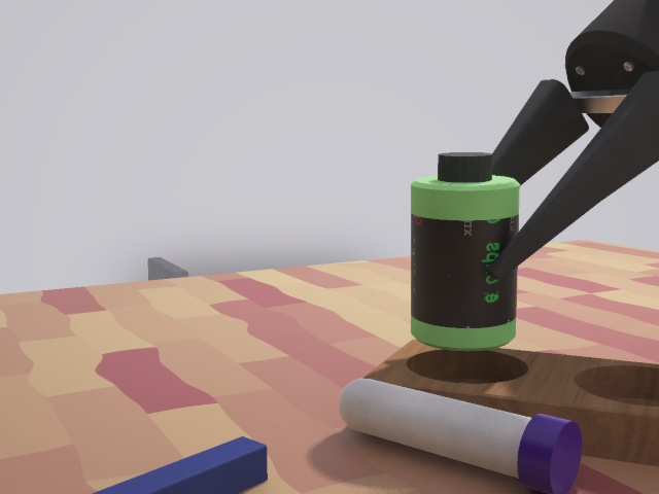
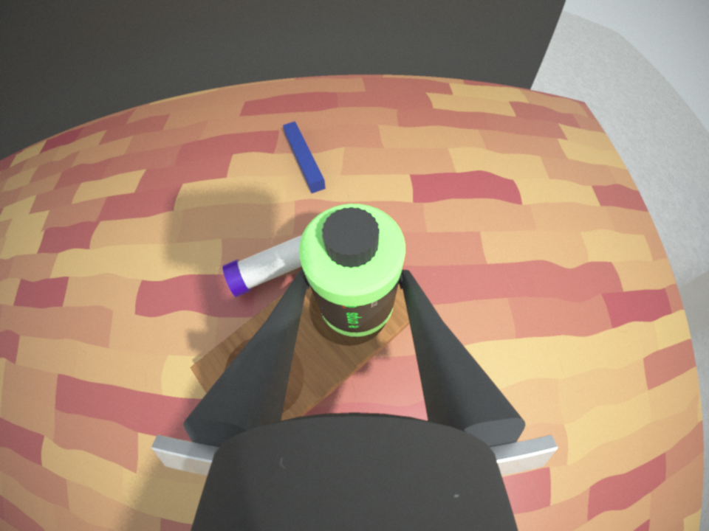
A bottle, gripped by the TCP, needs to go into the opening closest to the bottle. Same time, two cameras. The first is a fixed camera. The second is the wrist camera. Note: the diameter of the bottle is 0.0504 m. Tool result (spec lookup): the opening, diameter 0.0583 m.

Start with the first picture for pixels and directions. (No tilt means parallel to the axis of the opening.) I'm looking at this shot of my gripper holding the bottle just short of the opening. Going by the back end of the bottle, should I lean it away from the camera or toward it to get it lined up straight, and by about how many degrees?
Away from the camera, 3°
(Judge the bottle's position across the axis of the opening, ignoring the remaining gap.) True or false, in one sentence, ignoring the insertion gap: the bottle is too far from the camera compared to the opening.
True, it is too far from the camera.
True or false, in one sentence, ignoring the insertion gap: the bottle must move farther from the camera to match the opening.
False, it must not move farther from the camera.
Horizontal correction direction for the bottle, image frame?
right
